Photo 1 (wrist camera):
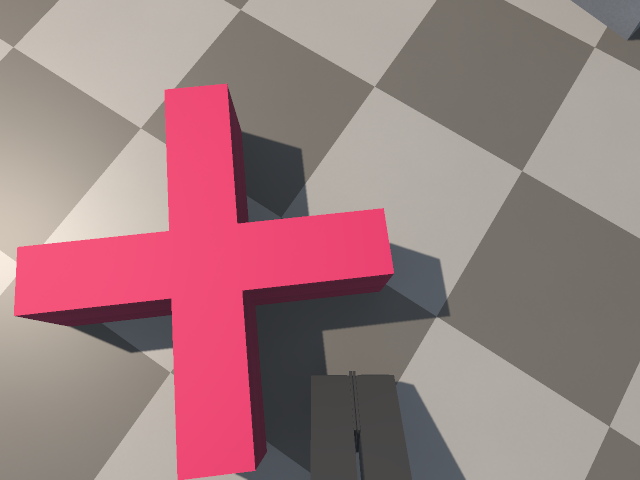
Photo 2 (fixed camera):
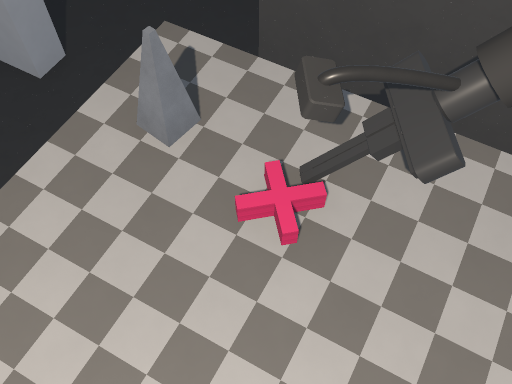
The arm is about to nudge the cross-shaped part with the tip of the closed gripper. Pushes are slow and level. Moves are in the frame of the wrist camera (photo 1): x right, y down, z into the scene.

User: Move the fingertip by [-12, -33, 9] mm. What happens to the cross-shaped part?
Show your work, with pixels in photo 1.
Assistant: The push goes from [351, 382] to [308, 262].
In photo 1, it goes mostly up.
The center of mass is at [215, 271]. Projected to the push's height, it's at [221, 277].
The push's line passes right of the center of mass.
Pushing up, right of the center of mass, turns it counterclockwise.
Answer: It slides, and turns counterclockwise by about 10° (seen from above).

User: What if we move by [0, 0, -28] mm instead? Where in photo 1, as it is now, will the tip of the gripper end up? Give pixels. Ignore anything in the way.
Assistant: [359, 420]
